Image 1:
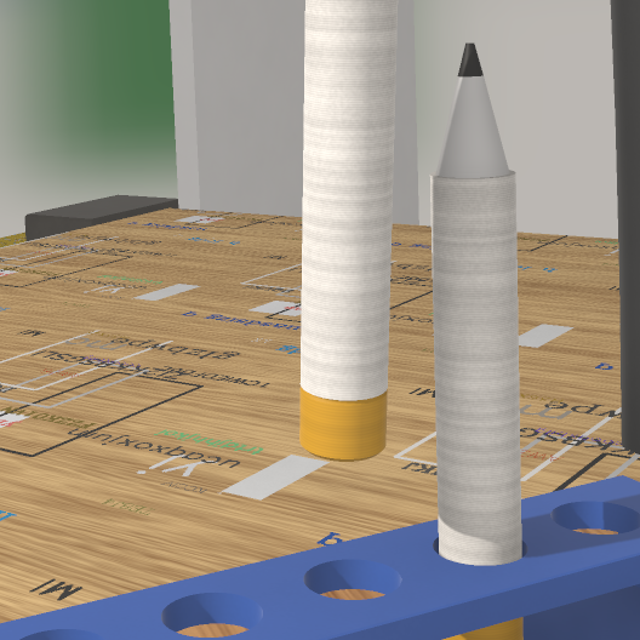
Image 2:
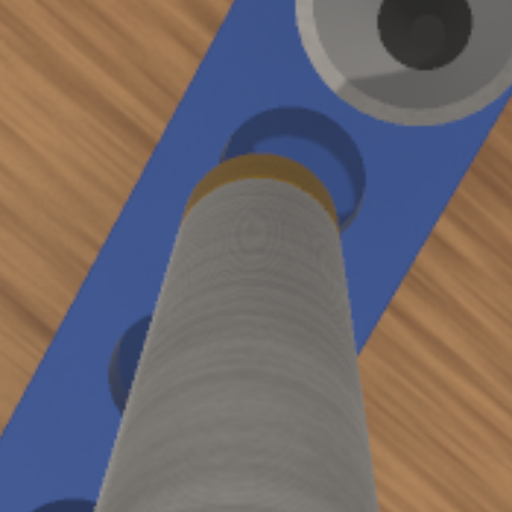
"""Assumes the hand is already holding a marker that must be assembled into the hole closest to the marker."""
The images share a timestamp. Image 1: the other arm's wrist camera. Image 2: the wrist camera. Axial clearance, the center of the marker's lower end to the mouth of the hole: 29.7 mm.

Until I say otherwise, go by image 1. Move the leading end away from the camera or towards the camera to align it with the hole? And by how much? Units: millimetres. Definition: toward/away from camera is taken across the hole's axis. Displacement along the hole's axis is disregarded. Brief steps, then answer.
Leading end at (342, 446), hole at (352, 578)
Gap along the axis ≈ 29.7 mm
Pushed straight in, it lands at (346, 577)
Its miss has a component of 1.1 px away from the camera
Scale that way ≈ 1.92 px/mm
Offset = 1.1 / 1.92 = 0.6 mm
Answer: Towards, 0.6 mm

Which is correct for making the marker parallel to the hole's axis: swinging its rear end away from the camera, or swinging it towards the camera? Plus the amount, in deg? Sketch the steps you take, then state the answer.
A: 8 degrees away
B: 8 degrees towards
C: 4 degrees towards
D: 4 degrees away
Leading end at (342, 446)
50 mm back along its center line: (347, 220)
If it were straight, that would be at (335, 216)
The difference has a component of 3.0 px towards the camera
At about 0.76 px/mm, that's 3.0 / 0.76 = 3.9 mm
Its rear end leans asin(3.9 / 50) = 4° that way, so its leading end points away from the camera
Answer: D

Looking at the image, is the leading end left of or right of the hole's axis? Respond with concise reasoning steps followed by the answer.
Leading end at (342, 446), hole at (352, 578)
Gap along the axis ≈ 29.7 mm
Pushed straight in, it lands at (346, 577)
Its miss has a component of 5.4 px left
Scale that way ≈ 4.63 px/mm
Offset = 5.4 / 4.63 = 1.2 mm
Answer: Left
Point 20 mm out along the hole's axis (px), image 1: (349, 490)
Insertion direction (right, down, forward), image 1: [0.05, 0.99, 0.12]
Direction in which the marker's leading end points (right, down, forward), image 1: [0.01, 0.98, 0.21]
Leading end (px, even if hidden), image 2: (261, 226)
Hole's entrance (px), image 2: (291, 180)
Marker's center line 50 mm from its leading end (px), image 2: (249, 382)
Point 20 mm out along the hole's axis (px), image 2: (279, 209)
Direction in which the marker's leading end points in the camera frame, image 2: [-0.10, -0.26, 0.96]
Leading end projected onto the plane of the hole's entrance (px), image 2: (282, 180)

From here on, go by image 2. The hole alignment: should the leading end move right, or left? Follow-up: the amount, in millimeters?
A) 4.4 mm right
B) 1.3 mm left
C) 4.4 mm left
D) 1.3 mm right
D
